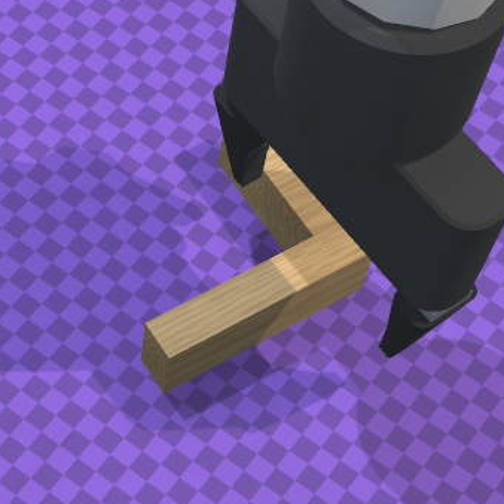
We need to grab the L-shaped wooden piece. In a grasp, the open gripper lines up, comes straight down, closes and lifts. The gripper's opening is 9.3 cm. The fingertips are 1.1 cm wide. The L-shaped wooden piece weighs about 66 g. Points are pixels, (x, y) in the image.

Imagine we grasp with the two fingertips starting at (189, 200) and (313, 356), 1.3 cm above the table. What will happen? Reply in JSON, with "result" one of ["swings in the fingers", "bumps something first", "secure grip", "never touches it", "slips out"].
{"result": "secure grip"}
